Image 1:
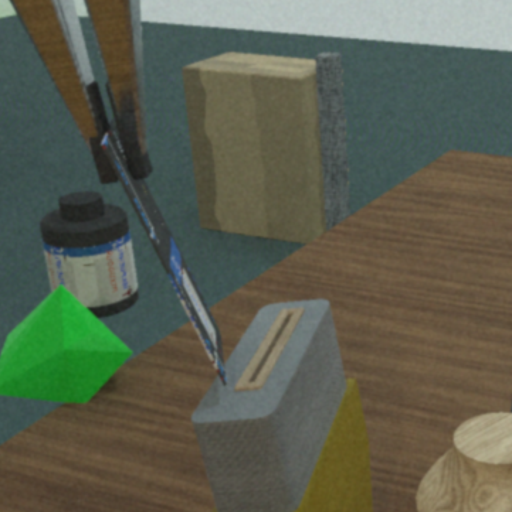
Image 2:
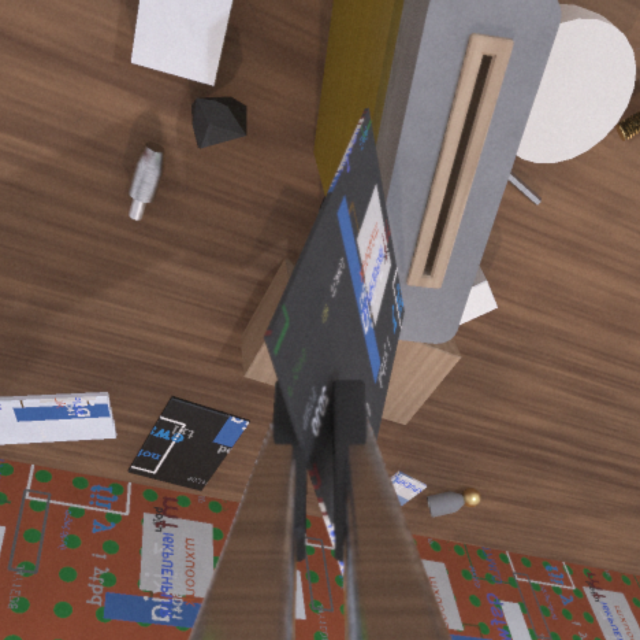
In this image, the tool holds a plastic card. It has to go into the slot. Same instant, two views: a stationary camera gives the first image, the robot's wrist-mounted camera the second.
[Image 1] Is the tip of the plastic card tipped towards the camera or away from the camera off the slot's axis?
towards
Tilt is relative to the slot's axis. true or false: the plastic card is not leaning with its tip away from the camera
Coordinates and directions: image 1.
true
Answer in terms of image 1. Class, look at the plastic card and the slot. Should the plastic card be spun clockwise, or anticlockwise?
clockwise
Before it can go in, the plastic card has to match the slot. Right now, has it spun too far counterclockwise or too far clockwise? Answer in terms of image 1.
counterclockwise
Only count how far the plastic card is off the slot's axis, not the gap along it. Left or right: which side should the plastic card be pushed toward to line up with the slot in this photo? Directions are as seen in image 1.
right
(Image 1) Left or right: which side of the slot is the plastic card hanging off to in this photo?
left
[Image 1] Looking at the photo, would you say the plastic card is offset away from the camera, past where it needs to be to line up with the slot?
No
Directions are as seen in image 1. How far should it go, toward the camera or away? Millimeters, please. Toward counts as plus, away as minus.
-6 mm
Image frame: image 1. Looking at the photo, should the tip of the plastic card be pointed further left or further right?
It should be pointed further left.
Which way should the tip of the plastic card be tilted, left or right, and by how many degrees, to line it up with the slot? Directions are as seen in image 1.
Left, 11 degrees
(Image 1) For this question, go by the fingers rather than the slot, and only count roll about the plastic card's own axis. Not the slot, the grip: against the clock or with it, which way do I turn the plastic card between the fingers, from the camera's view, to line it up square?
with
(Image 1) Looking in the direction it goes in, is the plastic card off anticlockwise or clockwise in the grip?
anticlockwise
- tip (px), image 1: (222, 357)
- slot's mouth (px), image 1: (271, 344)
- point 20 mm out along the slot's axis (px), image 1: (259, 293)
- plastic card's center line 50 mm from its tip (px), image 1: (158, 230)
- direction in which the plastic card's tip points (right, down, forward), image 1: [0.32, 0.87, 0.37]
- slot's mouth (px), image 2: (454, 178)
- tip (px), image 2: (386, 219)
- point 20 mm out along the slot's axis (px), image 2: (466, 221)
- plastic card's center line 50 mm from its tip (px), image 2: (351, 340)
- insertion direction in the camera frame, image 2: [0.00, -0.69, 0.72]
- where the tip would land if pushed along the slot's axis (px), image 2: (386, 215)
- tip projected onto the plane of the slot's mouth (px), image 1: (223, 362)
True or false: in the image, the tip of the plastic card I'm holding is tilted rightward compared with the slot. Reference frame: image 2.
True
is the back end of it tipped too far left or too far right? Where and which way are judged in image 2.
left
